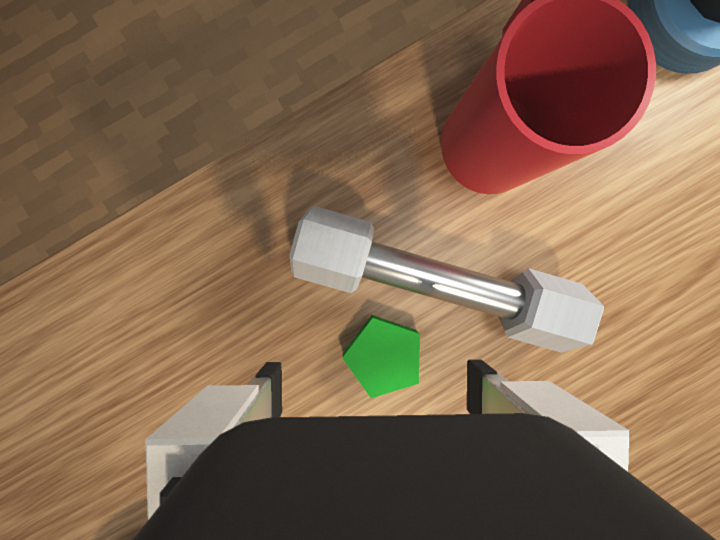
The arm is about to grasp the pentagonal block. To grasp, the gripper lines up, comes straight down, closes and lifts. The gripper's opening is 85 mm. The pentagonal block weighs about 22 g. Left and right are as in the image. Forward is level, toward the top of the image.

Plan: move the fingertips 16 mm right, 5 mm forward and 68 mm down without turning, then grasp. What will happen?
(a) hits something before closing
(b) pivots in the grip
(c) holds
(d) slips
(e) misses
c

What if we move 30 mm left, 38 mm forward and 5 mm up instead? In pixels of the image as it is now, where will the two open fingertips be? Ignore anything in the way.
[209, 307] and [405, 305]

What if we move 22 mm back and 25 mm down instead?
[293, 407] and [448, 404]

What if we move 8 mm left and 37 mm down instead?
[284, 360] and [429, 358]

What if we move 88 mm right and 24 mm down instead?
[453, 366] and [605, 364]
